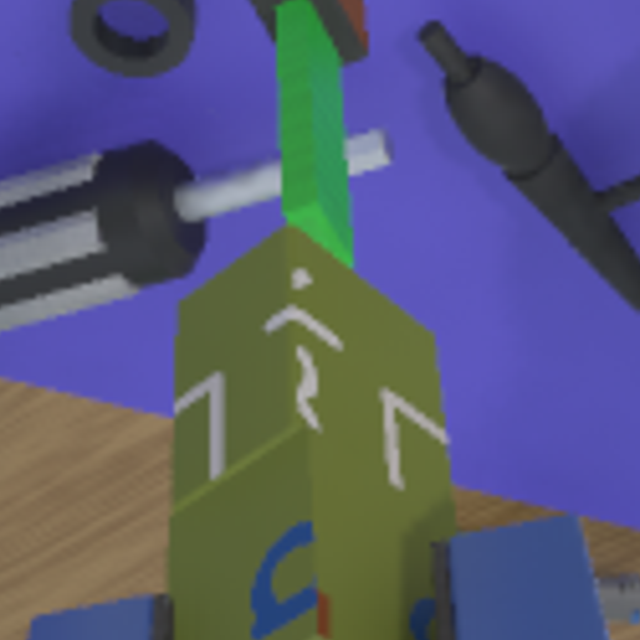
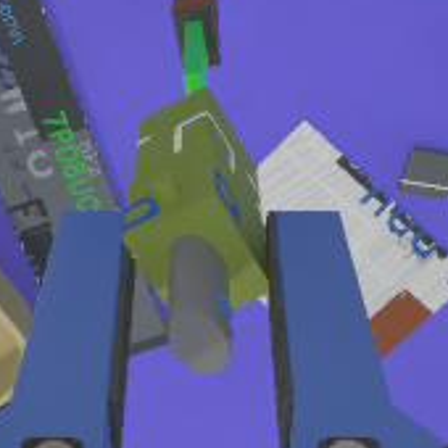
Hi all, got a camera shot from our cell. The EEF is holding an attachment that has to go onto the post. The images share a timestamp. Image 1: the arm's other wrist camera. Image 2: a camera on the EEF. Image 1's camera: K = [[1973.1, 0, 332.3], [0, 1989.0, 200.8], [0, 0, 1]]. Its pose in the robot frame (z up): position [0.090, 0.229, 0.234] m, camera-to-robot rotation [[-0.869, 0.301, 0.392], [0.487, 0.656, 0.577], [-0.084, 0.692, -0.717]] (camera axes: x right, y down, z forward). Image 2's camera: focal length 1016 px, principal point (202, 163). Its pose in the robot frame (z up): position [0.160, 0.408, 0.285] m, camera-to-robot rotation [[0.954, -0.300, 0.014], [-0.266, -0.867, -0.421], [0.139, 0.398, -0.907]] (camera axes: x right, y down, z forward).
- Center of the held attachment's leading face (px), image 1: (306, 320)
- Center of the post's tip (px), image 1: (319, 246)
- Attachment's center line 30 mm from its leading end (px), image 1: (320, 599)
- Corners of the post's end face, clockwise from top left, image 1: (294, 223), (313, 216), (344, 268), (325, 275)
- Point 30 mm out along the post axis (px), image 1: (333, 492)
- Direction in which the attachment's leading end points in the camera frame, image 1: [-0.04, -0.65, 0.76]
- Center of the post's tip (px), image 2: (195, 96)
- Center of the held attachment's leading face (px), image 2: (199, 145)
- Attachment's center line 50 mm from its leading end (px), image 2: (198, 296)
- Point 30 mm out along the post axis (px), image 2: (195, 163)
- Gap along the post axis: 13.8 mm
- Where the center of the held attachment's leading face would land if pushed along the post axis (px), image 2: (199, 116)
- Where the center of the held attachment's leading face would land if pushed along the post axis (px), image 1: (302, 215)
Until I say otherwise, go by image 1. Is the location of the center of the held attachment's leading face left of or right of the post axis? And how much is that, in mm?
Left, 1.5 mm
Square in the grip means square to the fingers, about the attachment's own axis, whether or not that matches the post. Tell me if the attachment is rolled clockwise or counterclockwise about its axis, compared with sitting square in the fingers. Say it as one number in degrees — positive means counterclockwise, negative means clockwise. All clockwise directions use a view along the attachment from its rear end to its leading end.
29
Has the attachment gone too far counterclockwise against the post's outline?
Yes
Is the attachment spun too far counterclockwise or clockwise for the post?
Counterclockwise
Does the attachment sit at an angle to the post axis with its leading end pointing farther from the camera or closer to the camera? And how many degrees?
0 degrees
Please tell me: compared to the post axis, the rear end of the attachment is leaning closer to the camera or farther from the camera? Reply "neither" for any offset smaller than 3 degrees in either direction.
neither
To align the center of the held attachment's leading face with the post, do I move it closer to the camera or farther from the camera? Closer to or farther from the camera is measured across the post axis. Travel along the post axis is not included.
Farther
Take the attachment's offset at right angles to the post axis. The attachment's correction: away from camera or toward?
Away from the camera.
